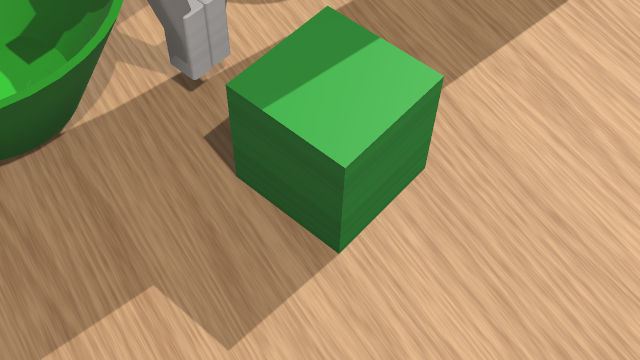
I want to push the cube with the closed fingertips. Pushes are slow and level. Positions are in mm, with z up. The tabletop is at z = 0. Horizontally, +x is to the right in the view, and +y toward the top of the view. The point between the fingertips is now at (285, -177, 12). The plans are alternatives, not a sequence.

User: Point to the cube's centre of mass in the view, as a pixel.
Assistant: (333, 129)

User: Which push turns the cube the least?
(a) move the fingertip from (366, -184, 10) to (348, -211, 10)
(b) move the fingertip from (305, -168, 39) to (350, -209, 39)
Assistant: (a)

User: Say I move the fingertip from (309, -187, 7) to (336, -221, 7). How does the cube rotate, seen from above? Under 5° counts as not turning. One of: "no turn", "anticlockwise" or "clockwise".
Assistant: no turn
